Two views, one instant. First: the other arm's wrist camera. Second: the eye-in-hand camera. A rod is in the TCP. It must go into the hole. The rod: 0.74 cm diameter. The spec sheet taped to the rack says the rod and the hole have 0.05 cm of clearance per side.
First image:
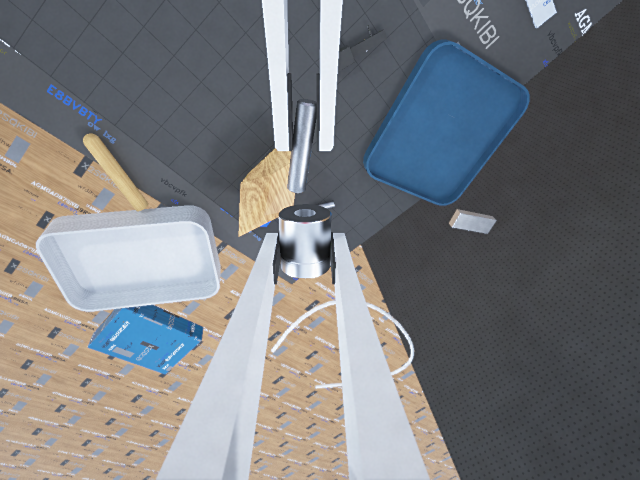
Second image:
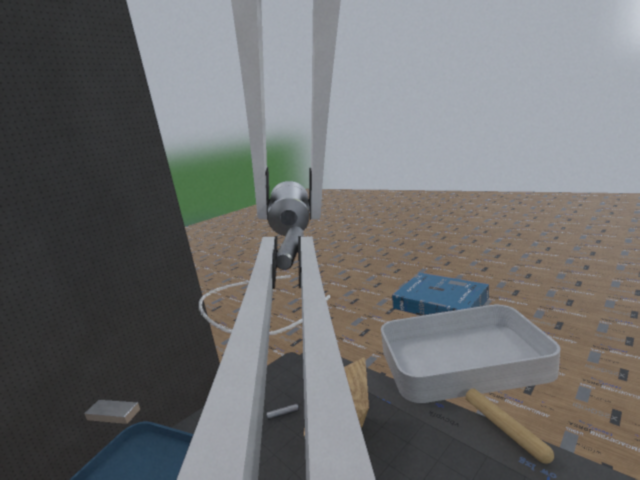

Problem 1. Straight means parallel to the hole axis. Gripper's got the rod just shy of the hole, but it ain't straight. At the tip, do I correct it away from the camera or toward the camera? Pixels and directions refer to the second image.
Toward

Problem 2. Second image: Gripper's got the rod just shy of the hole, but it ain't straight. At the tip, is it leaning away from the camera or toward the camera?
Away

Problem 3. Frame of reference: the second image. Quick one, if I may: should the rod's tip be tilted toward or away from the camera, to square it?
Toward

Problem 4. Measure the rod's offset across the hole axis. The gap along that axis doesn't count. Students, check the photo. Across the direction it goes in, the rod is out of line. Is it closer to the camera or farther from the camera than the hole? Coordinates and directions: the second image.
Farther

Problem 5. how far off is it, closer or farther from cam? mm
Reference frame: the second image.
farther, 4.4 mm

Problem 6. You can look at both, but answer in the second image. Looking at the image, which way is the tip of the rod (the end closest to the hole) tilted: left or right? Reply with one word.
right

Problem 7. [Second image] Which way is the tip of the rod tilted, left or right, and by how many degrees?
Right, 9 degrees

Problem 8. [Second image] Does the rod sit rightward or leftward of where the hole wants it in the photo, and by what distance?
Rightward, 3.6 mm
